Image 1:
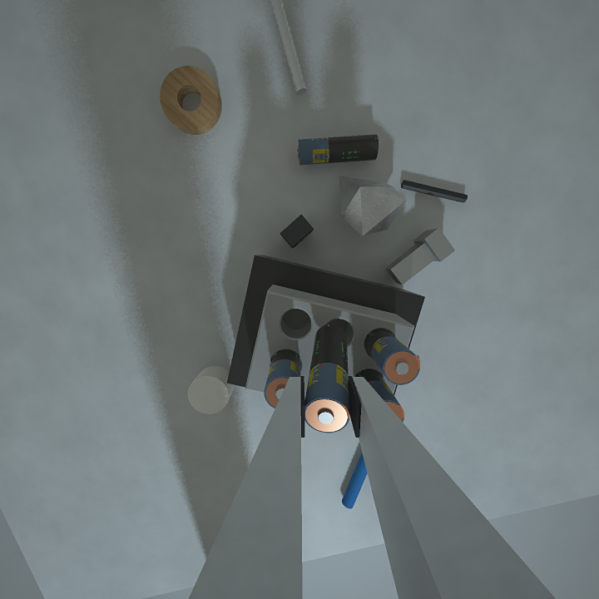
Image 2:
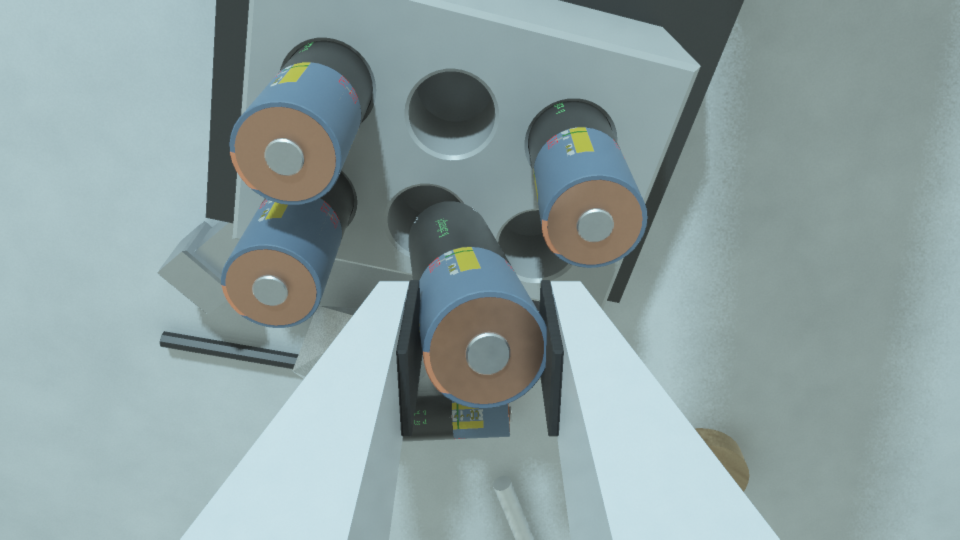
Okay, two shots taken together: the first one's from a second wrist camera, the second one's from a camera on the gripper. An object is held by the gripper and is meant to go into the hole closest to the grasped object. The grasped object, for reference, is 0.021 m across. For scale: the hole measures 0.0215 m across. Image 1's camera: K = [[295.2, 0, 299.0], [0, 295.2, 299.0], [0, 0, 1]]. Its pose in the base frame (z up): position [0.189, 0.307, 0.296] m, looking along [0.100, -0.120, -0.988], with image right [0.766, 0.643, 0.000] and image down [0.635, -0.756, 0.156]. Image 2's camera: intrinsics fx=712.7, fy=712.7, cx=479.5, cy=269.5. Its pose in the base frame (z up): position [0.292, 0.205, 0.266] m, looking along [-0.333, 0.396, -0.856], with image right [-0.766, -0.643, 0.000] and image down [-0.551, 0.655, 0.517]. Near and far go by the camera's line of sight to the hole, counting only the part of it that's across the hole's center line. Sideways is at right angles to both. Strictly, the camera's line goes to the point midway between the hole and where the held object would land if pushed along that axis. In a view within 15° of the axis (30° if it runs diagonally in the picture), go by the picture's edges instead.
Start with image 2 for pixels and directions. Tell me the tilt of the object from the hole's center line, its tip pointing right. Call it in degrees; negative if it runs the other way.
-6
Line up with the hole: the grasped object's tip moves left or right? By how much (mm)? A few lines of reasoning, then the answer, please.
Tip at (449,241), hole at (427,223)
Gap along the axis ≈ 9.9 mm
Pushed straight in, it lands at (450,223)
Its miss has a component of 23.4 px right
Scale that way ≈ 3.74 px/mm
Offset = 23.4 / 3.74 = 6.3 mm
Final answer: Left, 6.3 mm
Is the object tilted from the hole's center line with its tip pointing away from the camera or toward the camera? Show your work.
Tip at (449,241)
50 mm back along its center line: (472,309)
If it were straight, that would be at (439,364)
The difference has a component of 52.4 px toward the camera
At about 4.19 px/mm, that's 52.4 / 4.19 = 12.5 mm
Its back end leans asin(12.5 / 50) = 14° that way, so its tip points away from the camera
Final answer: Away
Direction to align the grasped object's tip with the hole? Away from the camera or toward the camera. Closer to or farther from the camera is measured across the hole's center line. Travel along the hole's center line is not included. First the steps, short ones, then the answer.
Image 2: tip at (449,241), hole at (427,223)
Image 1: tip at (330,338), hole at (338,334)
Let g be the gap along the axis, d the offset away from image 2's camera, and s the offset to the right in image 2
s ≈ 6.3 mm
In image 2 it looks 3.7 mm out along the axis: 0.46 g + 0.88 d - 0.03 s = 3.7
In image 1 it looks 0.3 mm out along the axis: 0.3 g - 0.8 d - 0.52 s = 0.3
Solving: g = 9.9 mm, d = -0.8 mm
Final answer: Away
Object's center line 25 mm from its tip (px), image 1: (329,359)
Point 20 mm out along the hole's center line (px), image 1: (342,342)
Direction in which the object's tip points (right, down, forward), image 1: [0.13, -0.38, 0.91]
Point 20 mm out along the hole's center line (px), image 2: (422,261)
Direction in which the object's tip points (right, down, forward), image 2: [-0.13, -0.30, 0.95]
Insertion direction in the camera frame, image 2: [0.00, -0.52, 0.86]
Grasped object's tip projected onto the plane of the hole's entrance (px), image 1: (329,334)
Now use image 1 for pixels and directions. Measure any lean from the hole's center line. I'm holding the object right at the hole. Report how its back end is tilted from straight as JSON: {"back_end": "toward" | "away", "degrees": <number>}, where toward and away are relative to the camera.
{"back_end": "away", "degrees": 10}
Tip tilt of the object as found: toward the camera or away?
As found, the tip is tilted 10° toward the camera.
